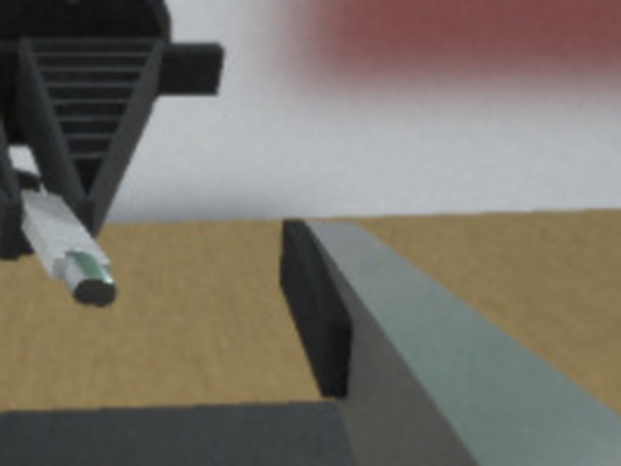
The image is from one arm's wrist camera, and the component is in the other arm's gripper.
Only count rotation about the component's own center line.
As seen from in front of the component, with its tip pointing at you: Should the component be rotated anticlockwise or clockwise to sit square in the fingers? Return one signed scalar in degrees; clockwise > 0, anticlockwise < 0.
-11

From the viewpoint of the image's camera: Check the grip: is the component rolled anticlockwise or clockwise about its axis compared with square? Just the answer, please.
Clockwise

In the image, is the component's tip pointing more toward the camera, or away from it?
Toward
